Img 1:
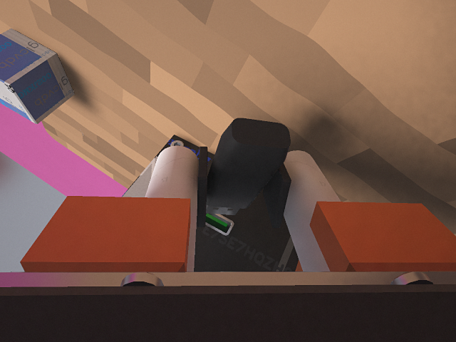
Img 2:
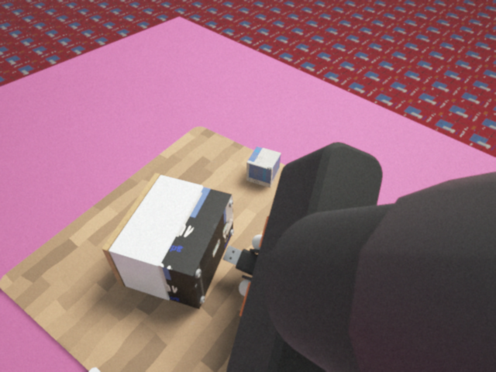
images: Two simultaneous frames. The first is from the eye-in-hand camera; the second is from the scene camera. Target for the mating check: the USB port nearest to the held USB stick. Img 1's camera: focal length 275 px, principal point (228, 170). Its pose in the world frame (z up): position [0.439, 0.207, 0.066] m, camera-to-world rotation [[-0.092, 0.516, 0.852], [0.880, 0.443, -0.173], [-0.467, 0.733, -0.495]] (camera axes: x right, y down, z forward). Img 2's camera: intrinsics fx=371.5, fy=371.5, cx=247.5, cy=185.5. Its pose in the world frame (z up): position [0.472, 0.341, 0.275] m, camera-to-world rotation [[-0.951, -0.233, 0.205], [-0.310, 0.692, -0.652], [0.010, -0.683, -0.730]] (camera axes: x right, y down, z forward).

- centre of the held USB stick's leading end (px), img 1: (220, 208)
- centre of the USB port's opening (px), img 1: (215, 221)
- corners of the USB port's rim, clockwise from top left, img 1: (205, 209), (231, 223), (226, 233), (199, 218)
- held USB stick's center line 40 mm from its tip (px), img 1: (250, 153)
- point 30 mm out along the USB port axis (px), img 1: (220, 185)
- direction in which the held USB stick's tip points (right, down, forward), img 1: [-0.22, 0.47, 0.85]
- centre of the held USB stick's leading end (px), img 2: (226, 252)
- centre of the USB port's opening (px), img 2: (216, 247)
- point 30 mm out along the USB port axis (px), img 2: (252, 258)
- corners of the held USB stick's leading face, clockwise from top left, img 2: (228, 245), (229, 245), (223, 259), (222, 259)
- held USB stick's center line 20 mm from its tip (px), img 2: (249, 262)
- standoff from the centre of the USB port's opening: 8 mm
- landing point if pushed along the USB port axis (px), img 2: (216, 249)
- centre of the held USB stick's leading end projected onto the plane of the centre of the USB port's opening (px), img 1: (218, 216)

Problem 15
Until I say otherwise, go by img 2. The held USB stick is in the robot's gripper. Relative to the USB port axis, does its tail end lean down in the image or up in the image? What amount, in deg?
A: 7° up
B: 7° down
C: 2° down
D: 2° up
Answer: B

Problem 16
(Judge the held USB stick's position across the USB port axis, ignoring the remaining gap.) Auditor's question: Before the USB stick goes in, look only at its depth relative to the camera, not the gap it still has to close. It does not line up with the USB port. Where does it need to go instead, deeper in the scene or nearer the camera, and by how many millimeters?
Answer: Nearer the camera, 2 mm

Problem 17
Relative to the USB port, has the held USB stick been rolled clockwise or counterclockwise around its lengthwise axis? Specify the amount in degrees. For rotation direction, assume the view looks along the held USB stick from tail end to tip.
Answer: counterclockwise, 29°

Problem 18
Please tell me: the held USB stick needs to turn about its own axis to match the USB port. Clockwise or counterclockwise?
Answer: clockwise

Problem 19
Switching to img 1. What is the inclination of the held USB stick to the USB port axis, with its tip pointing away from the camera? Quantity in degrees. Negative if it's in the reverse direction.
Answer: 1

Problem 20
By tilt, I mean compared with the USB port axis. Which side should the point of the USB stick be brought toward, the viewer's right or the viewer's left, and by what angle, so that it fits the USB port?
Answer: The viewer's right, 8°
